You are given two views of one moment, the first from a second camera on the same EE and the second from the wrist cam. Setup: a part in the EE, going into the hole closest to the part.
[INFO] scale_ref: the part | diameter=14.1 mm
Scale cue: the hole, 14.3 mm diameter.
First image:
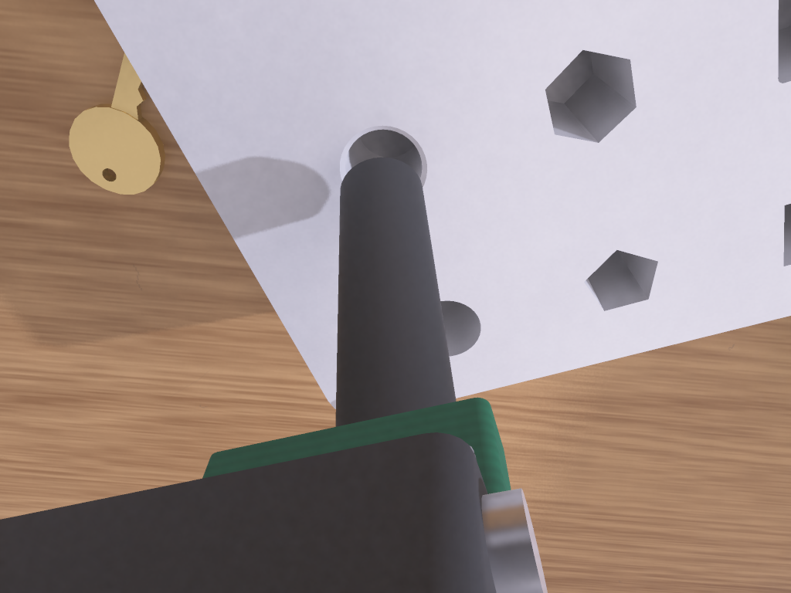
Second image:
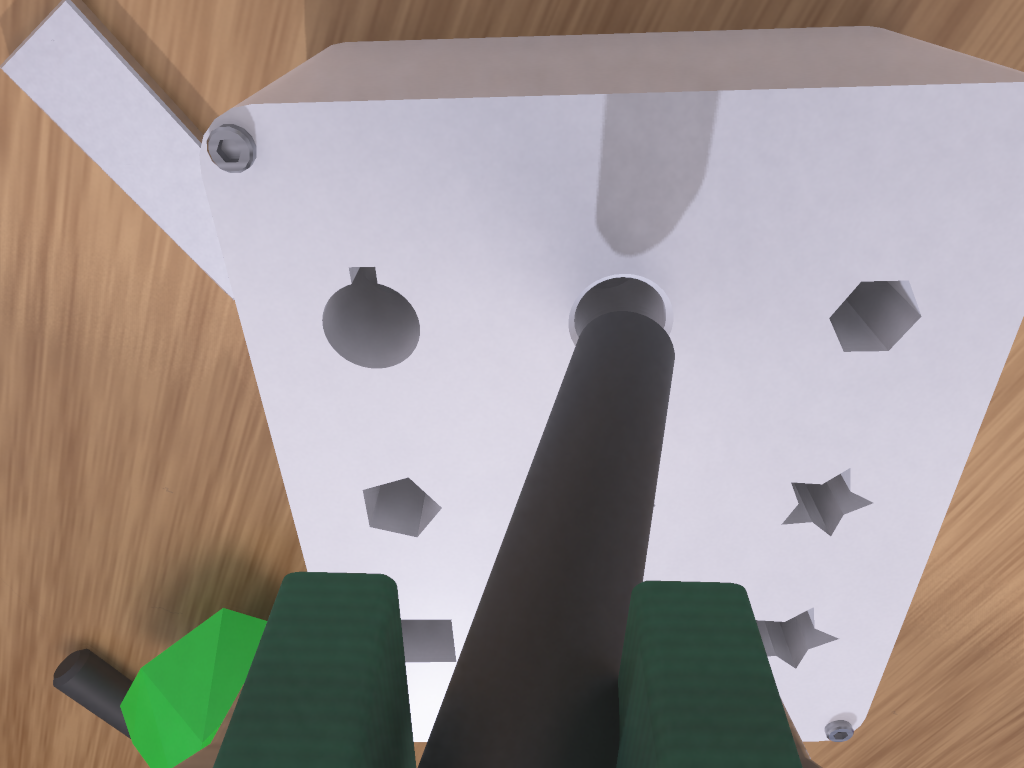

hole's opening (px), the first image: (383, 169)
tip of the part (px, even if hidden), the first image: (381, 186)
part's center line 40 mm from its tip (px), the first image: (394, 375)
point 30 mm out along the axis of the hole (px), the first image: (373, 246)
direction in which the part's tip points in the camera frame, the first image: [-0.06, -0.72, 0.69]
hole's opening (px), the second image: (620, 322)
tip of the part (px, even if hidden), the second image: (626, 348)
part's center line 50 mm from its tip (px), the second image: (555, 623)
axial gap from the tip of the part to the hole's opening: 8 mm
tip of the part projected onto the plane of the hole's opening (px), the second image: (620, 321)
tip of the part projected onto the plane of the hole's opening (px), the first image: (383, 169)
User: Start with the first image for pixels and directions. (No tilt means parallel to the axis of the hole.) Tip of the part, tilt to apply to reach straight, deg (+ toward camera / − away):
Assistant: -12°
